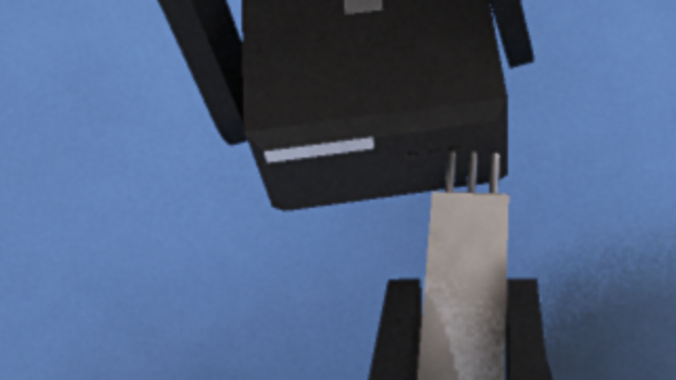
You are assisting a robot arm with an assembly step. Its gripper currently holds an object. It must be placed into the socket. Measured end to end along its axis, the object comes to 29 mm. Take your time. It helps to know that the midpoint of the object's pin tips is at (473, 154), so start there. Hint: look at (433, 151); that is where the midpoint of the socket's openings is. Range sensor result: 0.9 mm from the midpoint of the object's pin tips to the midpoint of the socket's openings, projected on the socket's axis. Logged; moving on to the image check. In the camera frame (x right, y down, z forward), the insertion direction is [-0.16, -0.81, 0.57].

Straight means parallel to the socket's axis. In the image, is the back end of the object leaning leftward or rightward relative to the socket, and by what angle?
Leftward, 10°

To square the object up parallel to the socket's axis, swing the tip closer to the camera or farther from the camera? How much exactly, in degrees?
3 deg closer

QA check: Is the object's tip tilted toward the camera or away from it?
The tip is tilted 3° away from the camera.

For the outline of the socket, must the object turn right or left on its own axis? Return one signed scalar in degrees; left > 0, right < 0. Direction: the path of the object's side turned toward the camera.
1

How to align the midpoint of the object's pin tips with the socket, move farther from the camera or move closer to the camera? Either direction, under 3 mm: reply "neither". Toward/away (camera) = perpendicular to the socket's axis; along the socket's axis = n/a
neither

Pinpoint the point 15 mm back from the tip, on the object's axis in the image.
(466, 270)

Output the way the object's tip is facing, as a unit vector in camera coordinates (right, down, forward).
[0.02, -0.78, 0.62]

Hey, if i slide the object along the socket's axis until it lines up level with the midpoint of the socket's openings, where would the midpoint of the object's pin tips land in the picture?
(472, 148)

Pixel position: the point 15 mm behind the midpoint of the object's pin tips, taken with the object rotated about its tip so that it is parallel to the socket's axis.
(491, 272)
